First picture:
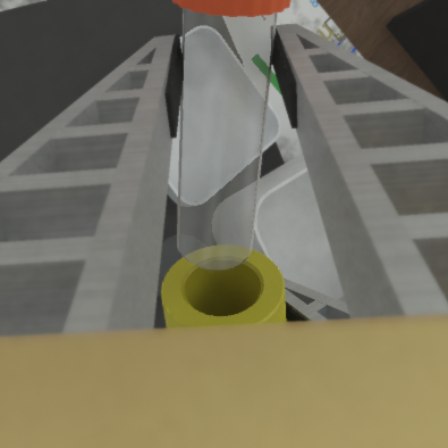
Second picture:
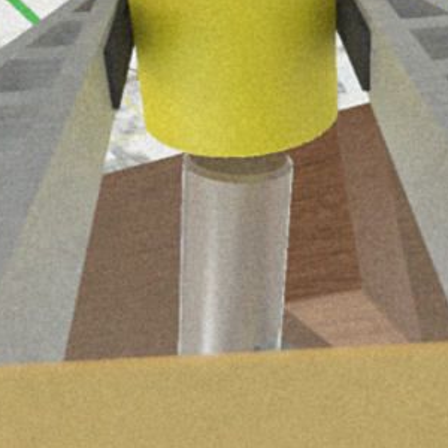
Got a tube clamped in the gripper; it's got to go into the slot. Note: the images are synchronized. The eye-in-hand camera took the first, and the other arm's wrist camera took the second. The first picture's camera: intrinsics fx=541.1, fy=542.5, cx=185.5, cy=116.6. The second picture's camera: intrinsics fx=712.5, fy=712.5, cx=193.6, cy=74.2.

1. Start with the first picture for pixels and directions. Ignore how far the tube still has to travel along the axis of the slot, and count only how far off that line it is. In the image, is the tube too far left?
Yes

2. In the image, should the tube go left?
No

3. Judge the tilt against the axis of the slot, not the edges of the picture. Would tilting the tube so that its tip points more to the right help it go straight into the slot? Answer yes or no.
yes

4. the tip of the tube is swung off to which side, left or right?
left

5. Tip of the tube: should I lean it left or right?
Right.

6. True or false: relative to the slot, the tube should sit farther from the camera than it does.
False
